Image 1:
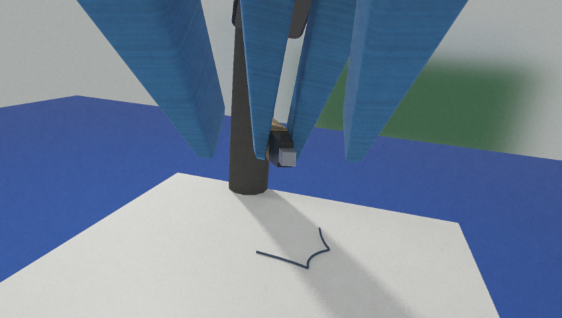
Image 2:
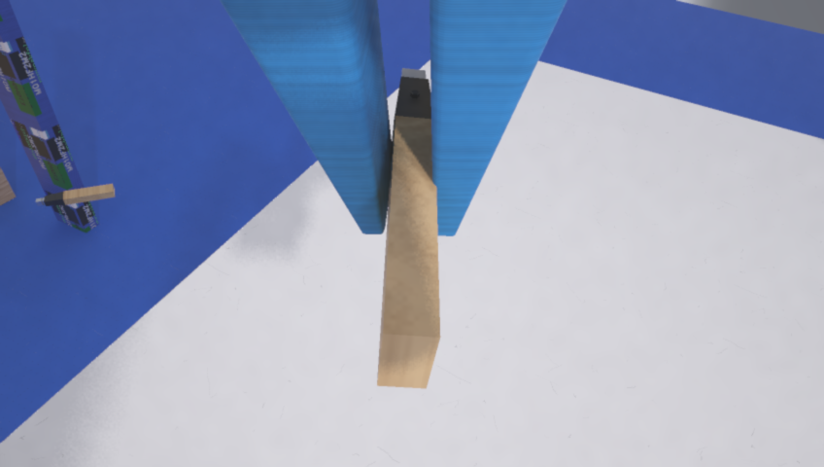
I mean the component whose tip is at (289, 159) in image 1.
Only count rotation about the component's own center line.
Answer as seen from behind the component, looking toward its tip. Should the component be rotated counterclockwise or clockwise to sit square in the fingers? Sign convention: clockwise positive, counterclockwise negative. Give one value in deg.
-8

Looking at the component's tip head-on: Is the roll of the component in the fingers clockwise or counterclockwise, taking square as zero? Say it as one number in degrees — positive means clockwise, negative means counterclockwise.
-8
